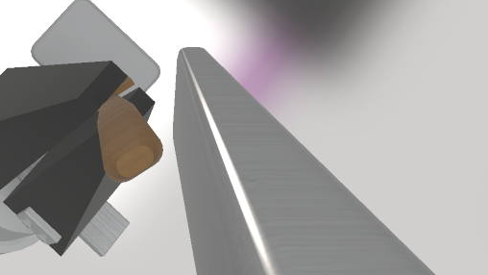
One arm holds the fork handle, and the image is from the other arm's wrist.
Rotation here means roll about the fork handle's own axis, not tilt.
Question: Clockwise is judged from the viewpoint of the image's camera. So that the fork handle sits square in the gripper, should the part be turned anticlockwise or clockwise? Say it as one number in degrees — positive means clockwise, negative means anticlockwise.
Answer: -14.1
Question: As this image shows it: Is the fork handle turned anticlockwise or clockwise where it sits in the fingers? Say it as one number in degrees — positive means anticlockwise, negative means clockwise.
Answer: -14.1
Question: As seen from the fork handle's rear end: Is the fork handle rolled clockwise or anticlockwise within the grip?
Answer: anticlockwise
